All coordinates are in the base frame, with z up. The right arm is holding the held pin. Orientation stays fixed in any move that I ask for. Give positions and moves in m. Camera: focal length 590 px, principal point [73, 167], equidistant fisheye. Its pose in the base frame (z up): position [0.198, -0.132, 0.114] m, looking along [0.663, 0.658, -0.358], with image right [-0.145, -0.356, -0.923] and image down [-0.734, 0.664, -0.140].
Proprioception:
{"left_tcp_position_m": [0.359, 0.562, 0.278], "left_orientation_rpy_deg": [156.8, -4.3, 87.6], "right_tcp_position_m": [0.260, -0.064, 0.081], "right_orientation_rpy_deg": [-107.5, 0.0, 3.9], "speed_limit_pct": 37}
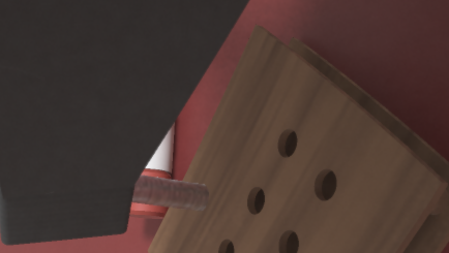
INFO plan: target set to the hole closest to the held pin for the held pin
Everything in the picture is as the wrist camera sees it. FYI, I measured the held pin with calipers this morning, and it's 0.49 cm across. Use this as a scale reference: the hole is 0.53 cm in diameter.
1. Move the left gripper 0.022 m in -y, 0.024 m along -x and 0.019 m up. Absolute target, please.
[0.335, 0.540, 0.297]
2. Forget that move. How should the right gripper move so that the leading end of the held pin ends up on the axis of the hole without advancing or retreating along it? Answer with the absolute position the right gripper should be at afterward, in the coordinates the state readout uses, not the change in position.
[0.260, -0.065, 0.081]
